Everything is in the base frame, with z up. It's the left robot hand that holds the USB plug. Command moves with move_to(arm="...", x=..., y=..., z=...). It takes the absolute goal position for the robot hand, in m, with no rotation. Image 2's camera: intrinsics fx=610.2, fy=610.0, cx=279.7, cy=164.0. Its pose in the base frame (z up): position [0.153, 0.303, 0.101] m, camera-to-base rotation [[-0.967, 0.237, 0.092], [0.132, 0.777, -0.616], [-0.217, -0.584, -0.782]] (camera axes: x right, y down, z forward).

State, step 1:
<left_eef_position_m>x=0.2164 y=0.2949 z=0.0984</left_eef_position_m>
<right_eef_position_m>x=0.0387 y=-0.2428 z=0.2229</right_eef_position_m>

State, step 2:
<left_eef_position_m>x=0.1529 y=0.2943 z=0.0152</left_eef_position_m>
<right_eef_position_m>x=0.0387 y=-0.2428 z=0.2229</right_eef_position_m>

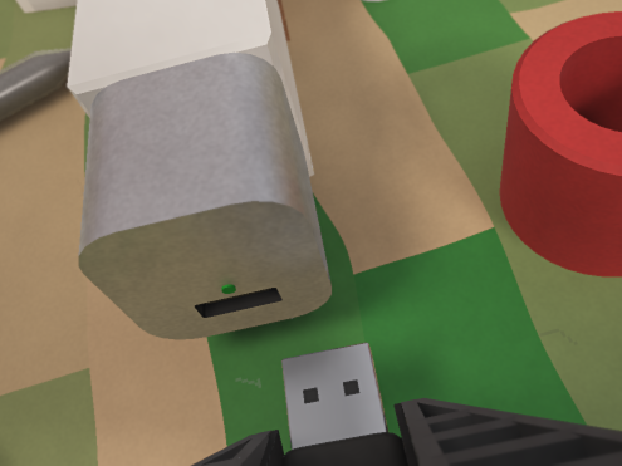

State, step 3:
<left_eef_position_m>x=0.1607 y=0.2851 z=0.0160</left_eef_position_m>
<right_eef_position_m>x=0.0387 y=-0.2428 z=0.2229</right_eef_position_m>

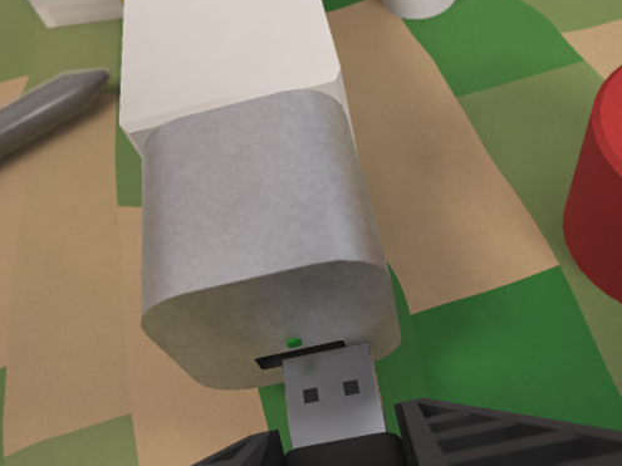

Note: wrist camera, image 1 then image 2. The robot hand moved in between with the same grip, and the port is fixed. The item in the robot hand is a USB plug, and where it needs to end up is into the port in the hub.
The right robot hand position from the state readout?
x=0.0387 y=-0.2428 z=0.2229
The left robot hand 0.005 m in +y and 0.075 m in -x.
move_to(arm="left", x=0.0857, y=0.2901, z=0.0160)
